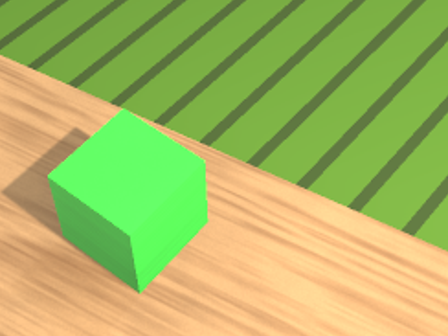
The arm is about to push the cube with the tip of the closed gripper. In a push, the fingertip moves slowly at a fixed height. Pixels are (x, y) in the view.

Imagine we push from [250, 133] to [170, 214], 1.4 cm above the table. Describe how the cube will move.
It slides, and turns clockwise by about 35° (seen from above).
